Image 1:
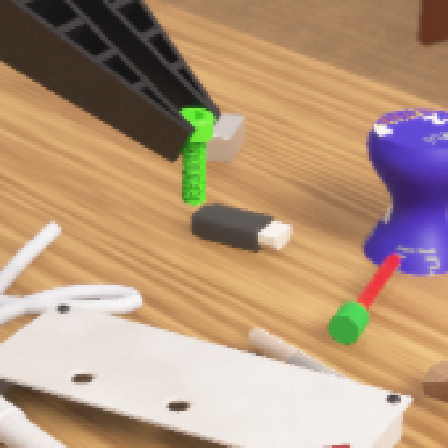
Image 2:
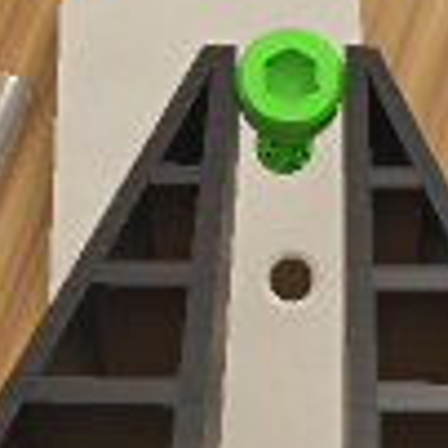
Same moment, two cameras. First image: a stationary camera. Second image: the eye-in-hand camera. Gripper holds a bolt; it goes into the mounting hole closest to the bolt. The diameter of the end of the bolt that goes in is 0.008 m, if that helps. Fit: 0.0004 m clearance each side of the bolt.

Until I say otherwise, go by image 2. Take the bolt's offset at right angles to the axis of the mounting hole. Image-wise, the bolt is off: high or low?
High
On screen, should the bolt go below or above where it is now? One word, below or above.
below
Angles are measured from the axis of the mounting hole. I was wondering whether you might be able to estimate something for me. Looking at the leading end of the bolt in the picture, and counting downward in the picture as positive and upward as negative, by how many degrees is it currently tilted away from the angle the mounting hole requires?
+3°
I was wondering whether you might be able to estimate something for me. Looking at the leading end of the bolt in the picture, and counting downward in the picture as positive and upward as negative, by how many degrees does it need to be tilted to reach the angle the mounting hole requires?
-3°
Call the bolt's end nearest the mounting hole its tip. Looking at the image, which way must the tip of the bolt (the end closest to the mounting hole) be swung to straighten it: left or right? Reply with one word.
right
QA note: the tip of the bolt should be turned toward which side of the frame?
Right
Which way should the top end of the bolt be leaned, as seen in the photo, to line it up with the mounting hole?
Left
